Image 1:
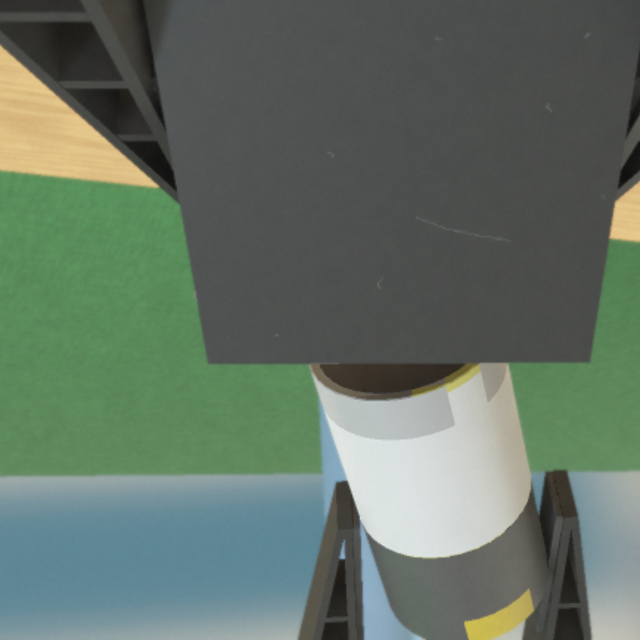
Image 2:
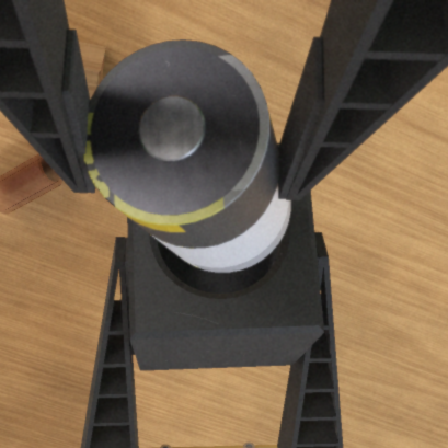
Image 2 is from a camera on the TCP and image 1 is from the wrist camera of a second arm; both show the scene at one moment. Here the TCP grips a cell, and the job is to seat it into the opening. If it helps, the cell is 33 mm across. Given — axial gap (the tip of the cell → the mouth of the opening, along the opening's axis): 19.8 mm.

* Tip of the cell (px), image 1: (402, 335)
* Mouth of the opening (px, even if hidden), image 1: (401, 241)
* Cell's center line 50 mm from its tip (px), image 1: (456, 538)
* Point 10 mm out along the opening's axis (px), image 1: (402, 289)
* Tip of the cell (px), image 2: (223, 206)
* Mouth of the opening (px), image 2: (219, 230)
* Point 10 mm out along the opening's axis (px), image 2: (221, 218)
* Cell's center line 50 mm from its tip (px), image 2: (185, 148)
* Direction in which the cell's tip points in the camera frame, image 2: [0.22, 0.14, 0.97]
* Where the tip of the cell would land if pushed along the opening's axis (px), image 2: (219, 232)
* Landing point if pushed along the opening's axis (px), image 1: (401, 242)

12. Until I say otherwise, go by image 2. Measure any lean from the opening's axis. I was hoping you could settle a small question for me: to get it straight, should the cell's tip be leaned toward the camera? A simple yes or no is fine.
Yes

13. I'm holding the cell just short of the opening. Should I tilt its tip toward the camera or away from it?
Toward the camera.

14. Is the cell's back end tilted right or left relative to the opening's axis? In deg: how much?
Left, 10 degrees
